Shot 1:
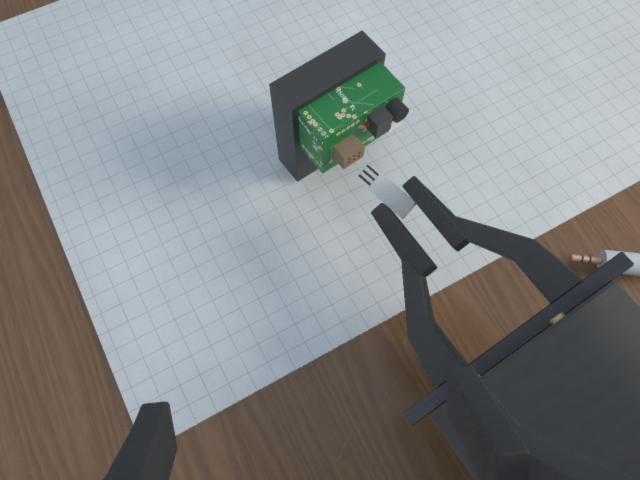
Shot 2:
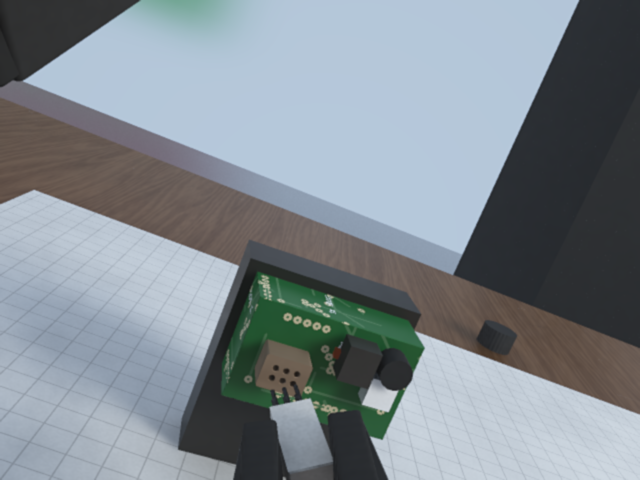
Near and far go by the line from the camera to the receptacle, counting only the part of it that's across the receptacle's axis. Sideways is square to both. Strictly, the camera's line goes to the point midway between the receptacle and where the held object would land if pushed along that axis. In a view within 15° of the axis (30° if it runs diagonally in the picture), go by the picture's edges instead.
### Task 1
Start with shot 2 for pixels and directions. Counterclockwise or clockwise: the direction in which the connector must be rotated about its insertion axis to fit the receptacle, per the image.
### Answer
clockwise
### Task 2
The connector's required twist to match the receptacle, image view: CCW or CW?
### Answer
CW
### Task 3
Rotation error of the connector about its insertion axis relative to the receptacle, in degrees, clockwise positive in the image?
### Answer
-26
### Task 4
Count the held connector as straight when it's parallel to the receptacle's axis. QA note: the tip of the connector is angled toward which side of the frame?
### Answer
Left
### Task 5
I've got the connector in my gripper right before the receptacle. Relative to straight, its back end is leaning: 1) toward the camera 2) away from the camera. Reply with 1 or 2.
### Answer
2
